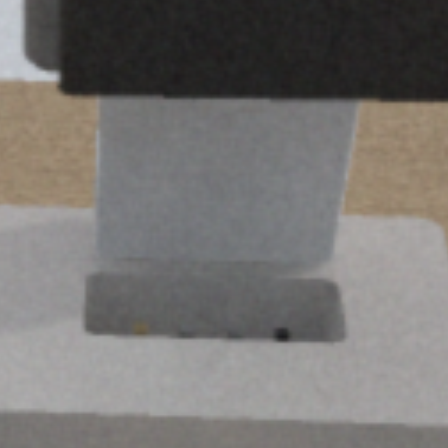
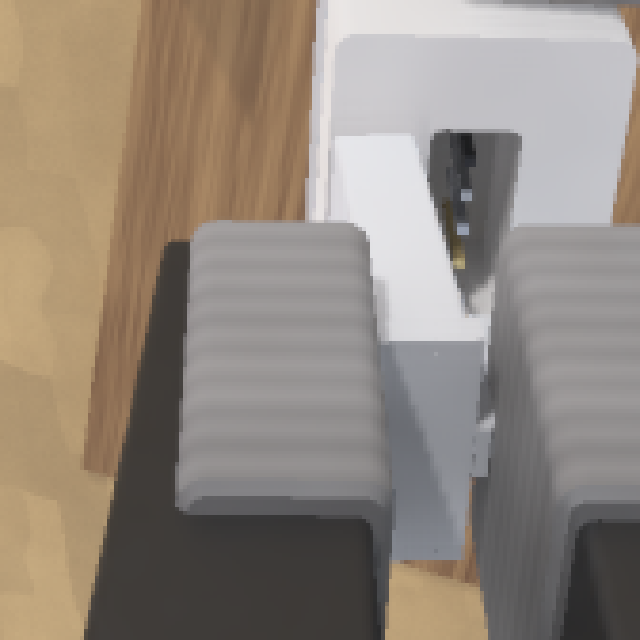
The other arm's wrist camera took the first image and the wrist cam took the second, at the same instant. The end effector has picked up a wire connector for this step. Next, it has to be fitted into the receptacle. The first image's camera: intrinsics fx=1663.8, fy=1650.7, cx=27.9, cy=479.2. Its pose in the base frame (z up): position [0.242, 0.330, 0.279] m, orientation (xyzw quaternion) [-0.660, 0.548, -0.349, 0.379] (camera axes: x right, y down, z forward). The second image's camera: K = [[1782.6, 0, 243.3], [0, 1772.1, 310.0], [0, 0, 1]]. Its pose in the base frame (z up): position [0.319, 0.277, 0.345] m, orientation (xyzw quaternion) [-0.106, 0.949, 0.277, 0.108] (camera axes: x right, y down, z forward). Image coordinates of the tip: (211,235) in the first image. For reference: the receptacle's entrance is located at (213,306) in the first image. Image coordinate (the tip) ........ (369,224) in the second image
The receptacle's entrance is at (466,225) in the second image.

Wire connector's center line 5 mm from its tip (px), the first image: (219,160)
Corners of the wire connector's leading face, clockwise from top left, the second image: (333,133), (415,132), (402,309), (325,311)
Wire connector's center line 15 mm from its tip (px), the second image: (399,361)
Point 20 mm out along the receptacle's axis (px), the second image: (503,416)
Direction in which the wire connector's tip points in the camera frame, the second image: [-0.05, -0.55, 0.83]
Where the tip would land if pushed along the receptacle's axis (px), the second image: (369,222)
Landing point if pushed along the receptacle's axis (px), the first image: (211,239)
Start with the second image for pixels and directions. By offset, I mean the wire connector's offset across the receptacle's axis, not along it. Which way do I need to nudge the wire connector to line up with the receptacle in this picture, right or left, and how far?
Right, 6 mm
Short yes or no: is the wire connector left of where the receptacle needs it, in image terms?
Yes
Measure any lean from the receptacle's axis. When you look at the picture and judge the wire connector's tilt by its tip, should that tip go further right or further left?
The tip should go further right.
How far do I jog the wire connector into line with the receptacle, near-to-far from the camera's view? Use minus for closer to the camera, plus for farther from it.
+1 mm
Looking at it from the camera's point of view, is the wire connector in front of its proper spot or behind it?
front
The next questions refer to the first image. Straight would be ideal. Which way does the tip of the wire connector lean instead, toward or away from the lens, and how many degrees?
Away from the lens, 3°
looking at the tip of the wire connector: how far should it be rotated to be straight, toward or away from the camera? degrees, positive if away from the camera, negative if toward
-3°
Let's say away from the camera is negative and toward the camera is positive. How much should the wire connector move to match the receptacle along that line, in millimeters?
+6 mm
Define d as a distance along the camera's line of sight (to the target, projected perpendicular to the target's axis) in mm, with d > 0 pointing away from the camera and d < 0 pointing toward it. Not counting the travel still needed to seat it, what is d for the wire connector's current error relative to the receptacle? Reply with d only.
6
